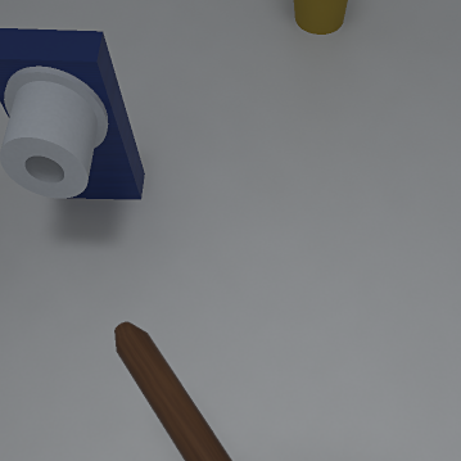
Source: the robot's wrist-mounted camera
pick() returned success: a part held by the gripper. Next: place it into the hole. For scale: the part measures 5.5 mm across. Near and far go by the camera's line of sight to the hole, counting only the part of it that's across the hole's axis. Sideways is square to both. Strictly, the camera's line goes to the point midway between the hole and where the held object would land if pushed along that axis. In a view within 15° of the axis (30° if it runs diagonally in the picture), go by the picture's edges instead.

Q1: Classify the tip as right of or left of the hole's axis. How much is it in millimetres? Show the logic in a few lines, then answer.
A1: Tip at (123, 328), hole at (44, 169)
Gap along the axis ≈ 45.5 mm
Pushed straight in, it lands at (152, 114)
Its miss has a component of 96.2 px right
Scale that way ≈ 5.54 px/mm
Offset = 96.2 / 5.54 = 17.4 mm
So: Right, 17.4 mm
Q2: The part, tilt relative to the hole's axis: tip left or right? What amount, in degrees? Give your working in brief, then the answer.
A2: Tip at (123, 328)
20 mm back along its center line: (187, 427)
If it were straight, that would be at (106, 451)
The difference has a component of 71.2 px right
At about 7.09 px/mm, that's 71.2 / 7.09 = 10.0 mm
Its tail end leans asin(10.0 / 20) = 30° that way, so its tip points left
So: Left, 30°
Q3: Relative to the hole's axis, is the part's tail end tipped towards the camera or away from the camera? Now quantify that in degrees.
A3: Towards, 18°
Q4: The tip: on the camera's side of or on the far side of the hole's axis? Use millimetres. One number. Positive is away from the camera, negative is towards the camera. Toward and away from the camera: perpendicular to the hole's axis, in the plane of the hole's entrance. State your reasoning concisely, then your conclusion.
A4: Tip at (123, 328), hole at (44, 169)
Gap along the axis ≈ 45.5 mm
Pushed straight in, it lands at (152, 114)
Its miss has a component of 86.4 px towards the camera
Scale that way ≈ 3.65 px/mm
Offset = 86.4 / 3.65 = 23.7 mm
So: -23.7
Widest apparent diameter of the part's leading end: 19 px
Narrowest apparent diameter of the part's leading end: 11 px
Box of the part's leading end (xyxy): [114, 321, 131, 334]
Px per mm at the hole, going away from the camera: 3.2
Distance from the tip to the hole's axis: 29.4 mm
